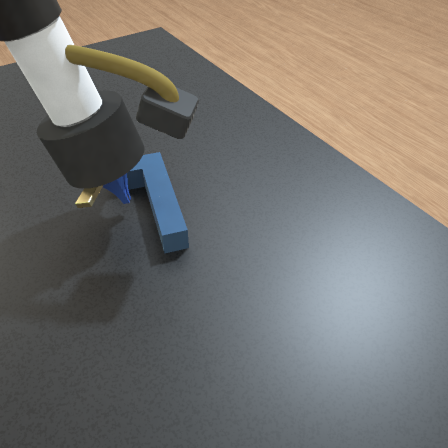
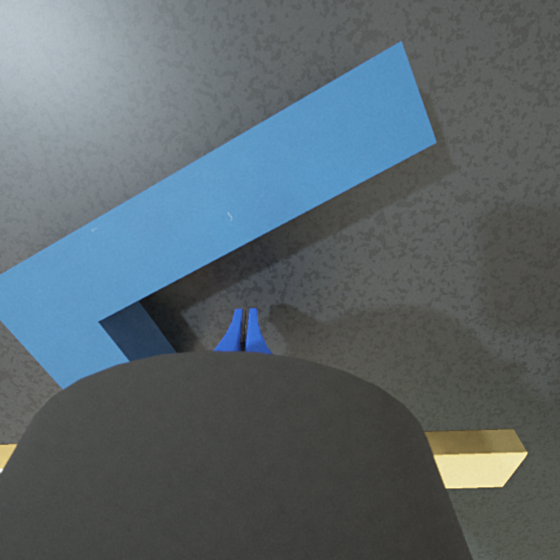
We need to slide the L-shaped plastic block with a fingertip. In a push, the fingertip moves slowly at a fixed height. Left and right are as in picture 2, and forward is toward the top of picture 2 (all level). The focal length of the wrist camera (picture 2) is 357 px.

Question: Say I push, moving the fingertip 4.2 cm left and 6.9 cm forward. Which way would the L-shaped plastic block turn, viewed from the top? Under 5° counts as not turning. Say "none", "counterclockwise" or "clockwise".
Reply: counterclockwise

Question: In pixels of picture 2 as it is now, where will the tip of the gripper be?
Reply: (72, 73)

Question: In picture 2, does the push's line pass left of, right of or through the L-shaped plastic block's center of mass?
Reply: Right of it

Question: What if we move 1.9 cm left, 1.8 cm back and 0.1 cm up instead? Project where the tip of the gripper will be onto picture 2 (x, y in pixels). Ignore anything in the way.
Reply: (192, 365)
